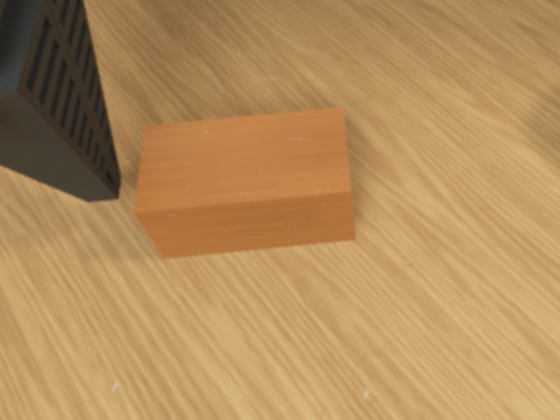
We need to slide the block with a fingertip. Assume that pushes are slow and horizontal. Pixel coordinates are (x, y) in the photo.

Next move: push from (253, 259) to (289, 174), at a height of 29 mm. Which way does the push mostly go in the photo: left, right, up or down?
up

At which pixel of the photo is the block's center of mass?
(252, 184)

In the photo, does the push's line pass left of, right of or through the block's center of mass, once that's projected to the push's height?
Right of it

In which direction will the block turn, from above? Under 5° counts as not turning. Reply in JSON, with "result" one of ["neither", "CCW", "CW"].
{"result": "CCW"}
